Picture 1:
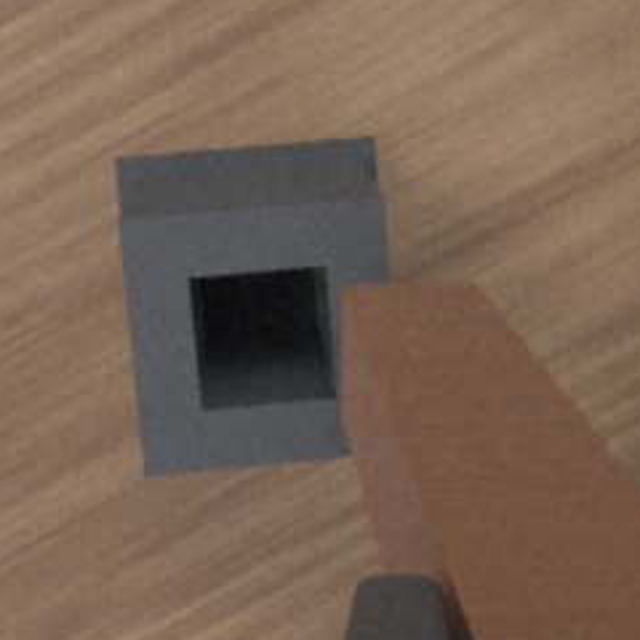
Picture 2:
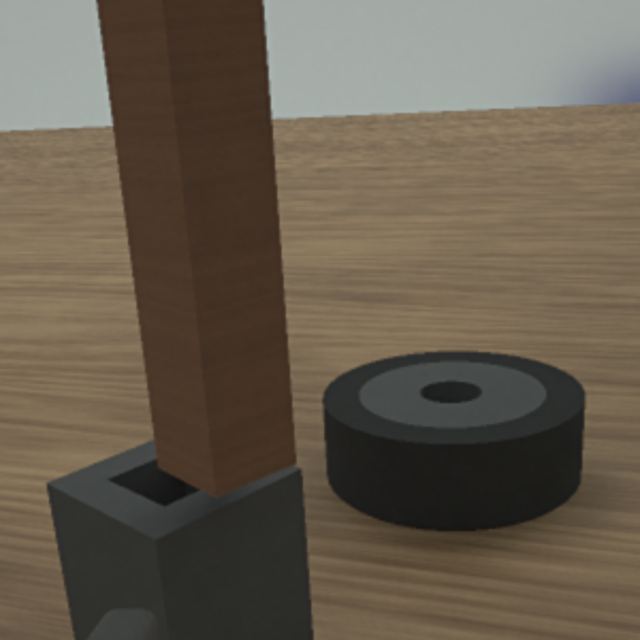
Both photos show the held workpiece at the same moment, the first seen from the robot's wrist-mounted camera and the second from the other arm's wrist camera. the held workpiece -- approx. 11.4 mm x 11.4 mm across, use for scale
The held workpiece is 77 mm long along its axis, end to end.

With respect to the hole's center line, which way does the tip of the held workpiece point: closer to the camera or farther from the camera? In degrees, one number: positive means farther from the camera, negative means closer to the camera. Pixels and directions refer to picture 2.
0
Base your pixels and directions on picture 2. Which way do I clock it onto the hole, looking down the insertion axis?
Counterclockwise
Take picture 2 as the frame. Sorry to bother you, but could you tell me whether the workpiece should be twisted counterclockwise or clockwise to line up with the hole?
Counterclockwise
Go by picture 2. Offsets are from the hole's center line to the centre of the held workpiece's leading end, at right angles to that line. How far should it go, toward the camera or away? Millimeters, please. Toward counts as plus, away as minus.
-10.2 mm
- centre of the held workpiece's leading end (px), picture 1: [408, 349]
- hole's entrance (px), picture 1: [263, 338]
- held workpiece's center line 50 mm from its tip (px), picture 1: [513, 565]
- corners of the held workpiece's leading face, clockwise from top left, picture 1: [341, 284], [476, 282], [474, 413], [341, 416]
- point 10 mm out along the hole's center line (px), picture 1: [266, 366]
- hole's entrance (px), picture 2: [172, 475]
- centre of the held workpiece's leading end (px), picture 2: [226, 465]
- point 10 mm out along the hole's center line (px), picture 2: [163, 401]
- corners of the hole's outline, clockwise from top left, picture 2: [106, 479], [180, 448], [239, 471], [164, 506]
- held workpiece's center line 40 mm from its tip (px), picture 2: [189, 97]
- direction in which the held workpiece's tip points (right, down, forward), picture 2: [0.08, 0.92, 0.38]
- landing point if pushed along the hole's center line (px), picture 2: [230, 506]
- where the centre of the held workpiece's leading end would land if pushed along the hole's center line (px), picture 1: [401, 335]
